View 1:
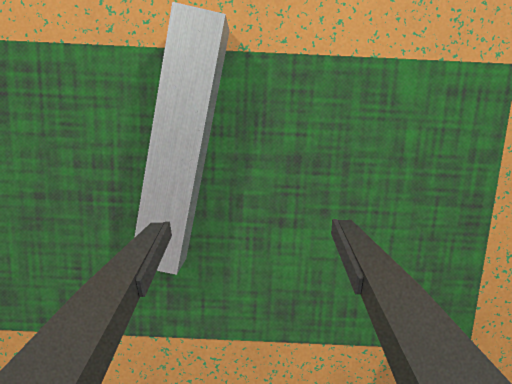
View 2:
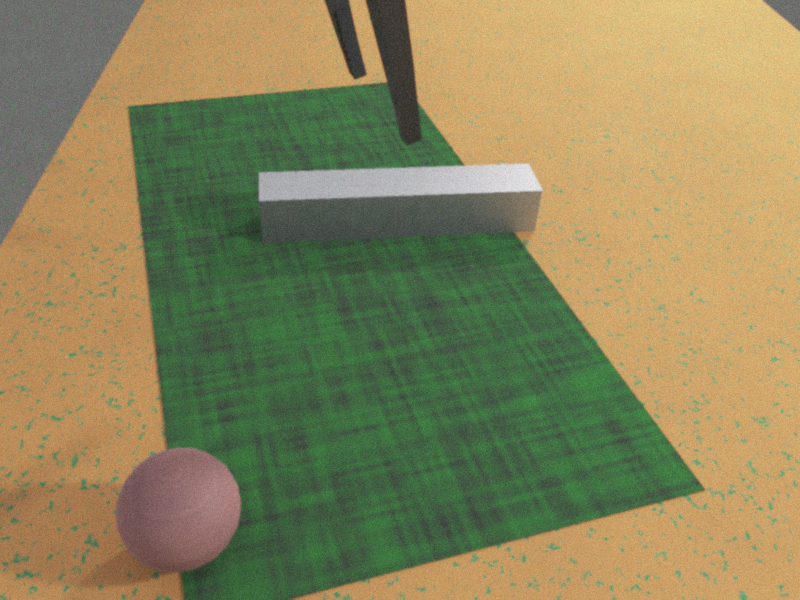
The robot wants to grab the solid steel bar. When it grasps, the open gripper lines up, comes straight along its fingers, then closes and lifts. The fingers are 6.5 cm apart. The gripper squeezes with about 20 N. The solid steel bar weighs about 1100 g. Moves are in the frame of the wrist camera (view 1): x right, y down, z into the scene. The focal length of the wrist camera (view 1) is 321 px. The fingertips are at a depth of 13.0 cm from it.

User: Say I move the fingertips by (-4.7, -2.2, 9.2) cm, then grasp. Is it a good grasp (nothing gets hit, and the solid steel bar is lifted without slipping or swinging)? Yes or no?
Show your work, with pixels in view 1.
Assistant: Open fingertips: (138, 181) and (232, 179)
Their height above the table: 0.8 cm
Way in: clear.
The fingers overlap it by 2.2 cm from their tips.
Width at the pads: 3.3 cm
Once gripped, the pads press on it about 10° from head-on.
Weight: about 1100 g
Center of mass: (180, 147)
That's more twist than the pads can resist.
Answer: No
